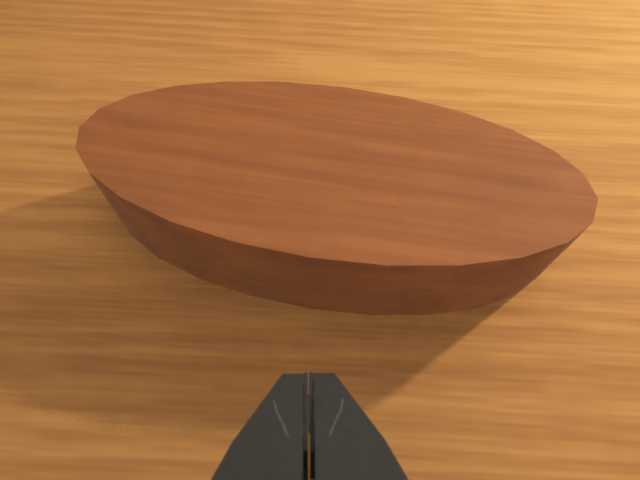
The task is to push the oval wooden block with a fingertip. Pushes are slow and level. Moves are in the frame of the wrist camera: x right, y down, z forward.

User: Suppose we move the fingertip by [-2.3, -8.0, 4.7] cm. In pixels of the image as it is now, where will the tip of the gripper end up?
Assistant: [249, 131]

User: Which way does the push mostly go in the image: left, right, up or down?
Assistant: up

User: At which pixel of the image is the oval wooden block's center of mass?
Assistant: [326, 196]

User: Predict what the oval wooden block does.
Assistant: It slides, and turns clockwise by about 35° (seen from above).
